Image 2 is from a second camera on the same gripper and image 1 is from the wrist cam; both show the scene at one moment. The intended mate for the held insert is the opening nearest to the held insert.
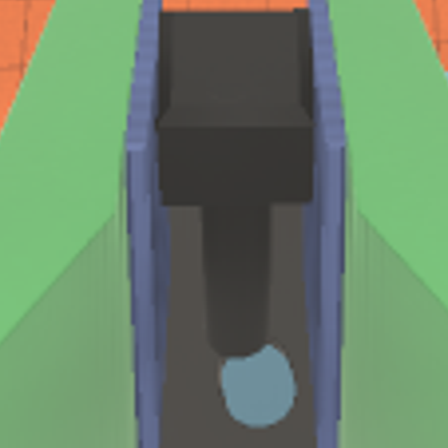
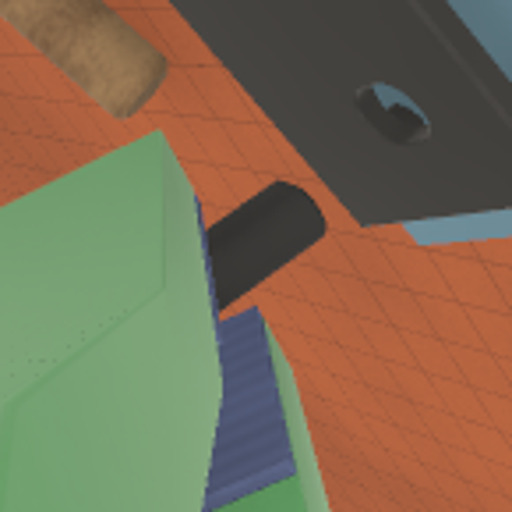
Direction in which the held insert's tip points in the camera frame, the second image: [0.80, -0.56, 0.19]
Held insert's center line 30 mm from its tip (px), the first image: (235, 77)
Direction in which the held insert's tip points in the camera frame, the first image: [-0.02, 0.66, 0.75]
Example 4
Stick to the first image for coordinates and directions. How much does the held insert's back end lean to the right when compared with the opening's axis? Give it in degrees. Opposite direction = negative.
10
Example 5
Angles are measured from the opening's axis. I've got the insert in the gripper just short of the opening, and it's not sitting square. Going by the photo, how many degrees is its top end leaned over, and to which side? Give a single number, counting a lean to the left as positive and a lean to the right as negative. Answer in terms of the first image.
-10°
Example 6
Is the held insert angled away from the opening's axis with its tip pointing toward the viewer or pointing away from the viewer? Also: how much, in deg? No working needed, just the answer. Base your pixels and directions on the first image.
Toward, 8°
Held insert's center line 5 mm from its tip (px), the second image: (255, 240)
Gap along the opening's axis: 10.8 mm
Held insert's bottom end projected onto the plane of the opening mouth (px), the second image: (384, 117)
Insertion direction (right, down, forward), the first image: [0.11, 0.51, 0.85]
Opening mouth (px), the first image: (256, 379)
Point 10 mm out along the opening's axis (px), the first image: (241, 336)
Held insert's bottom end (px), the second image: (303, 205)
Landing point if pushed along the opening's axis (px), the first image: (253, 368)
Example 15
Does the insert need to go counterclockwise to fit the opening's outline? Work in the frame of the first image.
Yes
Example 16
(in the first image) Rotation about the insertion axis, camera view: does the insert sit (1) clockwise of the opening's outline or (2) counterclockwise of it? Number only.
1
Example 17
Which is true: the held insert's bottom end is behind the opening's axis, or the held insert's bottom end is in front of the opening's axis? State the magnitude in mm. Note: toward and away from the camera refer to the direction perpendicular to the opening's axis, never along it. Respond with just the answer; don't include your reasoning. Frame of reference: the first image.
Behind, 1.0 mm
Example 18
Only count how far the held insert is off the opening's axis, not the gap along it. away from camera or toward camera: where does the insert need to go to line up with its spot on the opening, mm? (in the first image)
toward camera, 1.0 mm
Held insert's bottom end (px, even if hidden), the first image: (237, 322)
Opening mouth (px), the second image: (391, 115)
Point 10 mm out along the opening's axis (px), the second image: (315, 198)
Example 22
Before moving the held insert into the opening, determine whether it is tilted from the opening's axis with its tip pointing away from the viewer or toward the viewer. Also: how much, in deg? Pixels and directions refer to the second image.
Toward, 5°
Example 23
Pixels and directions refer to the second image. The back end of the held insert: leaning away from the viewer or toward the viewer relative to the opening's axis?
Away
